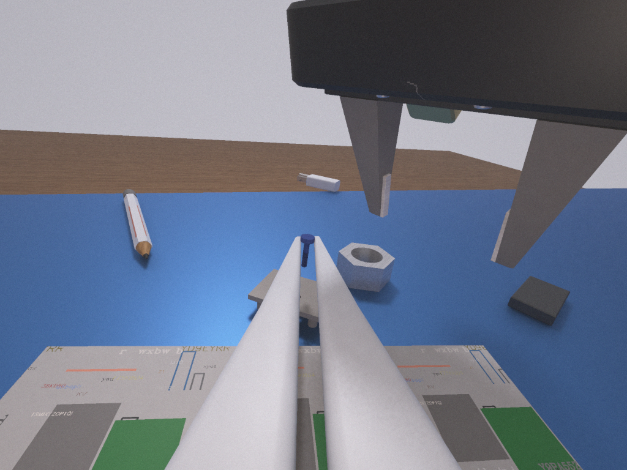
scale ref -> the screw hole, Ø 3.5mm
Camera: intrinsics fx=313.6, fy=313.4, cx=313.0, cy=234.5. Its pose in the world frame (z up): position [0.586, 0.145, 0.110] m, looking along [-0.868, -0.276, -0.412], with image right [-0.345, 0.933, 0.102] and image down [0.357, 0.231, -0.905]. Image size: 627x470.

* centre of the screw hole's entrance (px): (297, 296)
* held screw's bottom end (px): (303, 265)
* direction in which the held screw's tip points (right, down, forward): [-0.13, 0.90, 0.41]
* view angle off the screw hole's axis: 54°
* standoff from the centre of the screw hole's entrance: 16.1 mm
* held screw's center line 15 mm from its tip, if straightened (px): (306, 240)
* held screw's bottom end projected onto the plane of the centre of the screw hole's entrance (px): (301, 291)

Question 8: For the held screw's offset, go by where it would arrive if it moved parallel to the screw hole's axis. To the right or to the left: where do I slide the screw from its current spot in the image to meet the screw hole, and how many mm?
To the left, 1.6 mm

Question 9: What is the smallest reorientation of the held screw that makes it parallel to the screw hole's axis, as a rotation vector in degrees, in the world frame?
[1, 0, 0]

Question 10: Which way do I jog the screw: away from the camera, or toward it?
toward

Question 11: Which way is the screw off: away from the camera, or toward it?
away

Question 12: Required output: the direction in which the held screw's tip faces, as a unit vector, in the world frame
[0.00, -0.02, -1.00]

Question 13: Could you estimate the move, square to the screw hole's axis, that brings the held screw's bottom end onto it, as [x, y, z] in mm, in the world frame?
[5.6, 0.2, 0.0]
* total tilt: 1°
